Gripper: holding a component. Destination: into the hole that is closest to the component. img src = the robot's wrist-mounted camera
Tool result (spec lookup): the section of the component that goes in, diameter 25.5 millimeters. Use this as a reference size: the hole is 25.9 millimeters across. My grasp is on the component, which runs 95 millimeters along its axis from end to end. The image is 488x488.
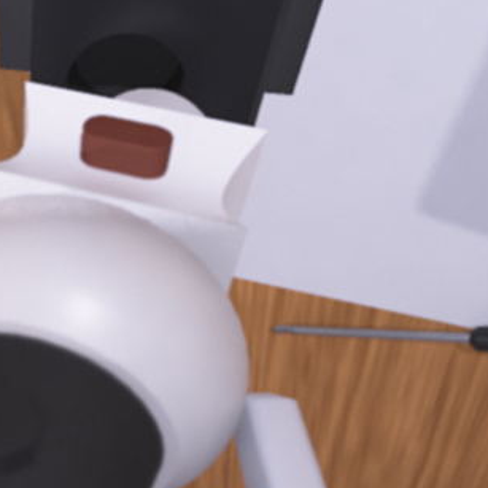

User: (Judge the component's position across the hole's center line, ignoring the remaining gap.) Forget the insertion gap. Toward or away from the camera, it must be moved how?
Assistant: Toward the camera
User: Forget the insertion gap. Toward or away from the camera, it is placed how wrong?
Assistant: Too far away from the camera
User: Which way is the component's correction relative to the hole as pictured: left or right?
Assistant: Left
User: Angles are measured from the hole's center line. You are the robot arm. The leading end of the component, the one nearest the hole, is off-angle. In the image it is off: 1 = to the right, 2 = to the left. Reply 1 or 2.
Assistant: 1
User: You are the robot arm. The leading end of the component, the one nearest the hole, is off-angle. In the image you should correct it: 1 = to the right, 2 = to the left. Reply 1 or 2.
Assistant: 2
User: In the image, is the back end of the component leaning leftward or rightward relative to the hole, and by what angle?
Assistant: Leftward, 13°
